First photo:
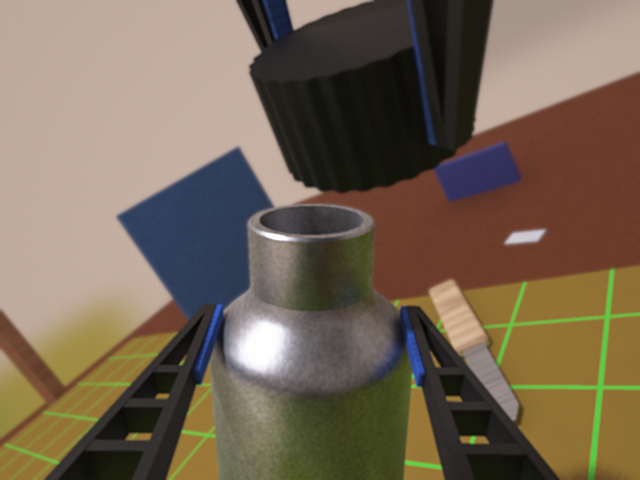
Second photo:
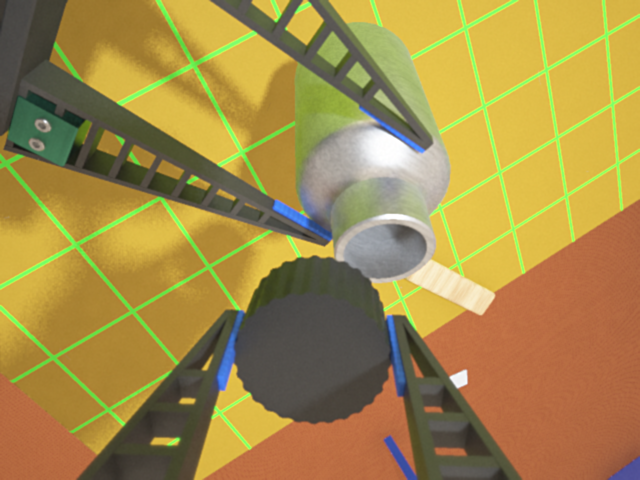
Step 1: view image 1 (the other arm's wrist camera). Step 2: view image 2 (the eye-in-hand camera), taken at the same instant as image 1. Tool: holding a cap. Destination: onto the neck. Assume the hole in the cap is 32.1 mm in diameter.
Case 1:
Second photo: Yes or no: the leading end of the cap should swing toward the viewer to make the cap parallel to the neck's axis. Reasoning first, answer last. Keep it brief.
If it were straight, the cap would be seen about 57° from end-on
It's seen about 32° from end-on
Its rear end leans 57 - 32 = 25° toward the viewer, so its leading end points away from the viewer
Final answer: Yes
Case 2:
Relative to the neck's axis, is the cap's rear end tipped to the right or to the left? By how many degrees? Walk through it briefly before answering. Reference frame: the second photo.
Leading end at (316, 316)
10 mm back along its center line: (314, 338)
If it were straight, that would be at (317, 350)
The difference has a component of 1.5 px to the left
At about 3.99 px/mm, that's 1.5 / 3.99 = 0.4 mm
Its rear end leans asin(0.4 / 10) = 2° that way, so its leading end points to the right
Final answer: Left, 2 deg
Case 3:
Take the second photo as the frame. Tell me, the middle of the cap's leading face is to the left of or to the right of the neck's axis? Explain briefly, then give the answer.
Leading end at (316, 316), neck at (385, 253)
Gap along the axis ≈ 21.2 mm
Pushed straight on, it lands at (314, 256)
Its miss has a component of 71.0 px to the left
Scale that way ≈ 3.35 px/mm
Offset = 71.0 / 3.35 = 21.2 mm
Final answer: Left
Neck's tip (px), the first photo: (311, 218)
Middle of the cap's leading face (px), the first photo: (376, 137)
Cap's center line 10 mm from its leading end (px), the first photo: (364, 87)
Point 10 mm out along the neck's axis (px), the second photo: (389, 279)
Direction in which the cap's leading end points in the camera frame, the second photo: [0.05, -0.37, 0.93]
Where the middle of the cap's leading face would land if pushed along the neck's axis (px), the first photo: (371, 242)
